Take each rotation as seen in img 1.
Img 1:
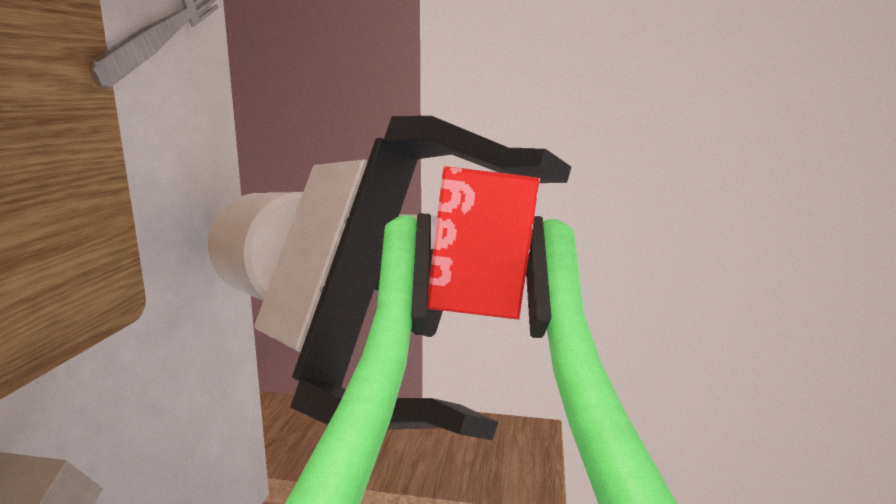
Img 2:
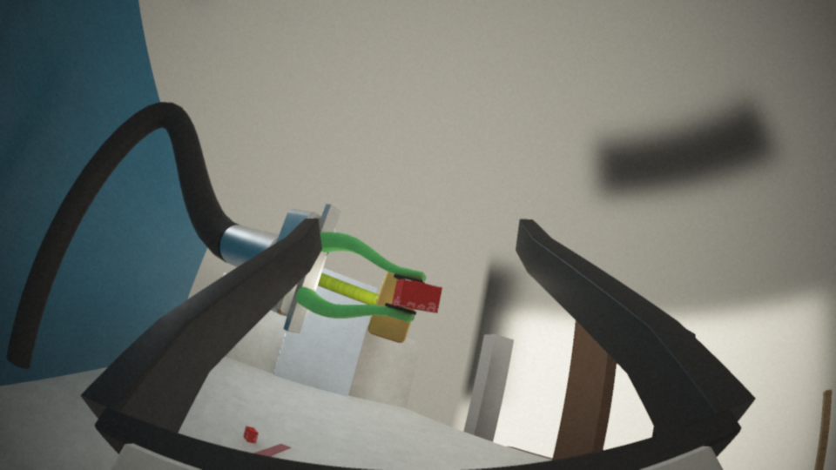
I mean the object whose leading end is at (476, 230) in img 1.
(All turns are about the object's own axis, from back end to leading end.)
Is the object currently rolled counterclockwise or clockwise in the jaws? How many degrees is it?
Clockwise, 5°
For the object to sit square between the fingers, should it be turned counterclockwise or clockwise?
Counterclockwise
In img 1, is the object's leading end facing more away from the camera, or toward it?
Away
